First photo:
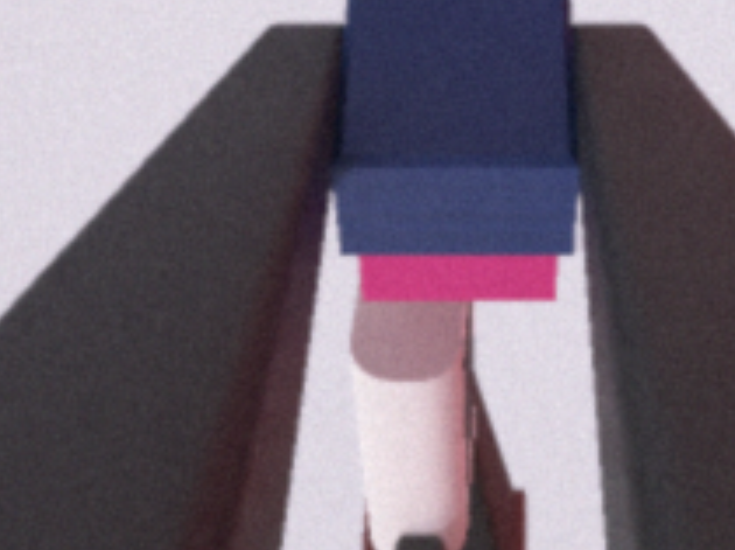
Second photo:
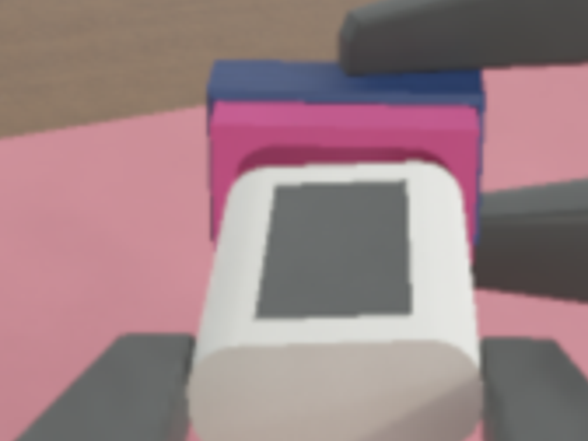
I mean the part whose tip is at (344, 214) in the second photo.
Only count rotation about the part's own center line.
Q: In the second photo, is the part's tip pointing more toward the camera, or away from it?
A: away

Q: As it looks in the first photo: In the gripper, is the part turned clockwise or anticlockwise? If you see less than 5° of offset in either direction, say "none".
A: none
